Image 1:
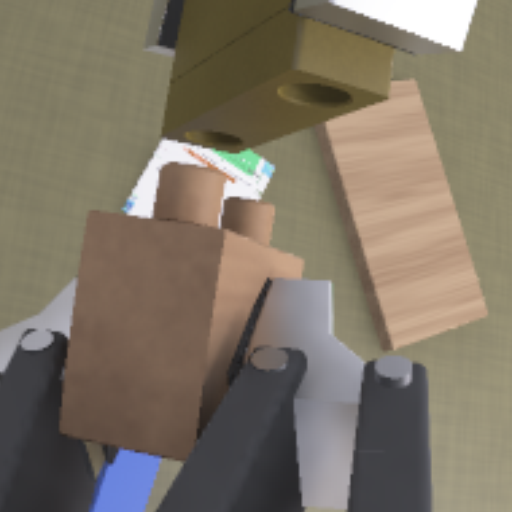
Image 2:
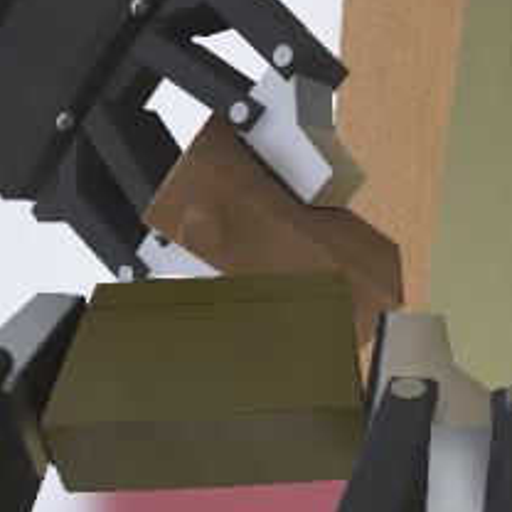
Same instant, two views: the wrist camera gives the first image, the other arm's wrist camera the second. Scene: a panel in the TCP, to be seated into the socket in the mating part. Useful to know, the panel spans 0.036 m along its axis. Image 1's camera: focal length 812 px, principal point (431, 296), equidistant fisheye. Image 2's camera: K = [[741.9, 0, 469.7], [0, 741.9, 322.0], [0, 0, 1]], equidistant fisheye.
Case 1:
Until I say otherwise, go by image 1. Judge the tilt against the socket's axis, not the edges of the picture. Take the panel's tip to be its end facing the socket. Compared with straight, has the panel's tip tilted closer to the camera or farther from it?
Closer to the camera.
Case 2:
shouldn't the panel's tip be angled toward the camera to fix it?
no
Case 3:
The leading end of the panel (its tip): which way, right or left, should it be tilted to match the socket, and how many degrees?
Left, 3°
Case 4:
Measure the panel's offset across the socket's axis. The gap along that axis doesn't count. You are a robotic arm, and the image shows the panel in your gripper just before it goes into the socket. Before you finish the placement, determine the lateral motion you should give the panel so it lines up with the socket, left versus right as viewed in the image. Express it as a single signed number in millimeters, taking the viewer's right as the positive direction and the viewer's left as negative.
+3.5 mm
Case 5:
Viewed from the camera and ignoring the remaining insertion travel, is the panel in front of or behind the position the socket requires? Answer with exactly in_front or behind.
behind
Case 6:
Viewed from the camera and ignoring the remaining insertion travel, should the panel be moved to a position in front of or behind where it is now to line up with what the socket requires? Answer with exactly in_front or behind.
in_front
